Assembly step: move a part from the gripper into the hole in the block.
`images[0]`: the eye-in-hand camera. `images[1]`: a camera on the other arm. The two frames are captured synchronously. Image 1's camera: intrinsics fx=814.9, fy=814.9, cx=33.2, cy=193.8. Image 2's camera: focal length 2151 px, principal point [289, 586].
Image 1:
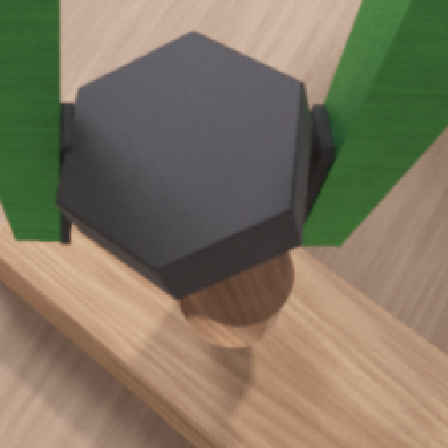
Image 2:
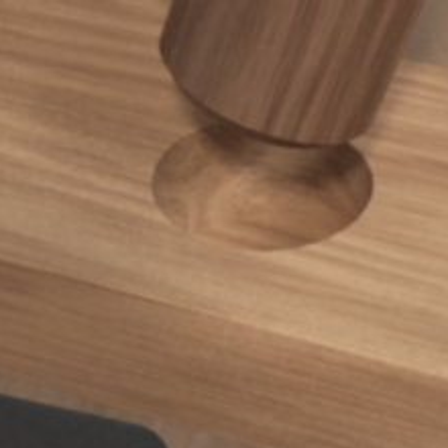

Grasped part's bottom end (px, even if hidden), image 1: [240, 278]
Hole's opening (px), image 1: [229, 297]
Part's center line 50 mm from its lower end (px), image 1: [191, 176]
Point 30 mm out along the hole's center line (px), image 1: [259, 250]
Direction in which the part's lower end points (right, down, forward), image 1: [0.37, 0.41, 0.84]
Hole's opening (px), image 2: [262, 182]
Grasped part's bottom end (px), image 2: [261, 94]
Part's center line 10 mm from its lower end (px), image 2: [296, 3]
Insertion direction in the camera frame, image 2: [-0.01, 0.68, 0.73]
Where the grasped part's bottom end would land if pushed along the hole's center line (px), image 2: [262, 187]
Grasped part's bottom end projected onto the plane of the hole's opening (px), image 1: [230, 293]
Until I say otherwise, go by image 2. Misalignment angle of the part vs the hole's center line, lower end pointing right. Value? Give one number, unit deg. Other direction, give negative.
-19
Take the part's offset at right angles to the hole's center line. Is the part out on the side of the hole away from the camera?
No
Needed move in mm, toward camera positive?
-1.0 mm
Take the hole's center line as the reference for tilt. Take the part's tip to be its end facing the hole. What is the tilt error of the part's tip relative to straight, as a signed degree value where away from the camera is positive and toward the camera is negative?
-5°
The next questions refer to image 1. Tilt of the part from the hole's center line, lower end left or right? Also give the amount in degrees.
Right, 20 degrees
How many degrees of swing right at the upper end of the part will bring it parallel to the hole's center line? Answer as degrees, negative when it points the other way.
20
